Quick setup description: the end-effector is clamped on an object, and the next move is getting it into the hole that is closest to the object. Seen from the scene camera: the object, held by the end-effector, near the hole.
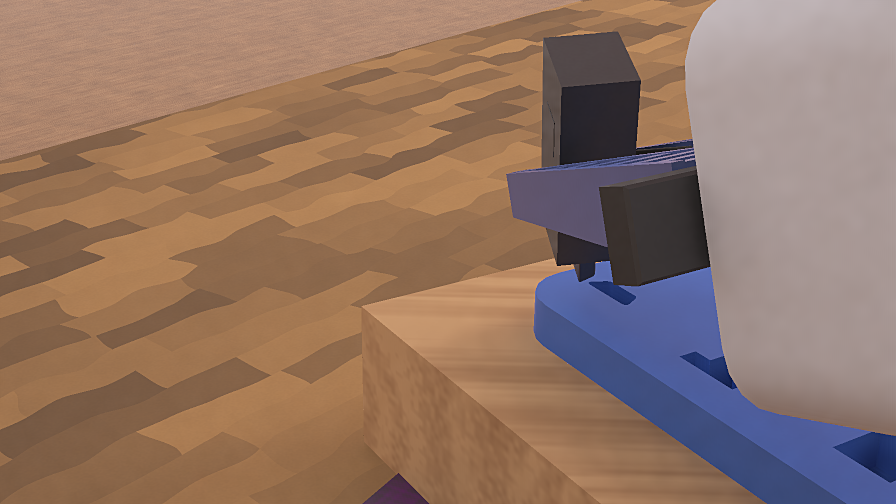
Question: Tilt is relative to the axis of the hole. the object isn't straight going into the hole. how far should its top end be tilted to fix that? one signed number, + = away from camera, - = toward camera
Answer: +15°

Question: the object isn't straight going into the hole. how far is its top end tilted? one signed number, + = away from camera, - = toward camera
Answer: -15°

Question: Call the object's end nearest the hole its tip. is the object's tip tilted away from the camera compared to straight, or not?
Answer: yes

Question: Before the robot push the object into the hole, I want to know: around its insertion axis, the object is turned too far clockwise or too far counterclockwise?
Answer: Too far clockwise

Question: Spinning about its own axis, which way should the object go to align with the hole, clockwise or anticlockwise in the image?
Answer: It should go anticlockwise.

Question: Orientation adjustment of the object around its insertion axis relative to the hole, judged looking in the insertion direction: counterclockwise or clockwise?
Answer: counterclockwise

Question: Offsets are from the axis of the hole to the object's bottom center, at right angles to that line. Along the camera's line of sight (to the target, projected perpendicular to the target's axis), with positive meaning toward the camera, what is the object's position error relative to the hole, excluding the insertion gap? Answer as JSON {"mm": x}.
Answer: {"mm": 1.5}

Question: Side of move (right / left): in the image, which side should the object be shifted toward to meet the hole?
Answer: Right

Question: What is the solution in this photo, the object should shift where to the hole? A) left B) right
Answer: B

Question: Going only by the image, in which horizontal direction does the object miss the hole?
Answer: Leftward
